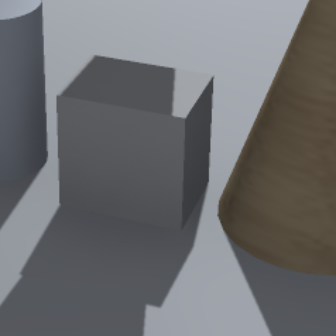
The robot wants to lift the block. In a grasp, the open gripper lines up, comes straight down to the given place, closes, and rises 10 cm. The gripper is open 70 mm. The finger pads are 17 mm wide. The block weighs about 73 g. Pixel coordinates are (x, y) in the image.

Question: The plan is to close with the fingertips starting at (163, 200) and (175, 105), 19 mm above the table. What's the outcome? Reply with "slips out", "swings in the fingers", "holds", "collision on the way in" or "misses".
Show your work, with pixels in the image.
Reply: Way in: clear.
The fingers overlap it by 29 mm from their tips.
Width at the pads: 37 mm
Once gripped, the pads press on it about 5° from head-on.
Weight: about 73 g
Center of mass: (135, 140), 14 mm horizontally from the middle of where it's gripped
The pads can hold that.
Answer: holds
